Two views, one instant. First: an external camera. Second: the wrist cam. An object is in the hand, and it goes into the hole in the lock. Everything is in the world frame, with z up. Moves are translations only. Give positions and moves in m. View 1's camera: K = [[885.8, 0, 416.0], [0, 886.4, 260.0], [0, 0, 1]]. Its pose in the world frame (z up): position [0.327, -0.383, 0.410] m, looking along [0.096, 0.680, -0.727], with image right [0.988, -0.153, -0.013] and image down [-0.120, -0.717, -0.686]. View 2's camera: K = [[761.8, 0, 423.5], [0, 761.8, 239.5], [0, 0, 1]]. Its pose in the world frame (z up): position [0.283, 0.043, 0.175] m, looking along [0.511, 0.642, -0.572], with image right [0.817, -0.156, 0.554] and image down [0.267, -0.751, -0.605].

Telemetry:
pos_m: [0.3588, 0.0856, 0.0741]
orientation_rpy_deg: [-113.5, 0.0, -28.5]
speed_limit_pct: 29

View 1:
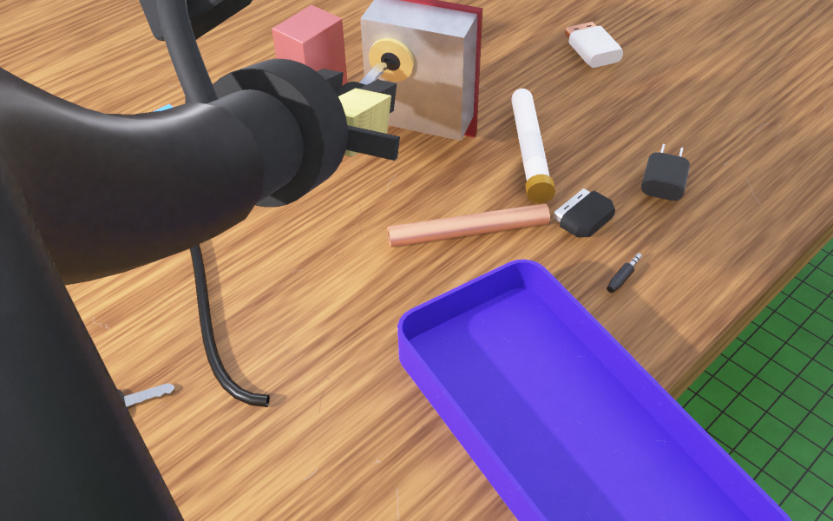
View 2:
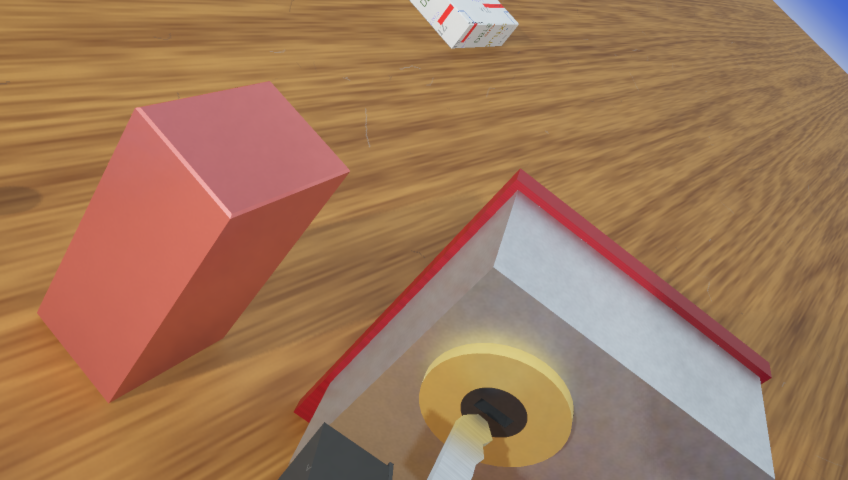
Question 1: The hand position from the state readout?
[0.3588, 0.0856, 0.0741]
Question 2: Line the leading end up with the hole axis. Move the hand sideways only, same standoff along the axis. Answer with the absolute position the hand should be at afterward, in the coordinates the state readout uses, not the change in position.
[0.3612, 0.0843, 0.0740]
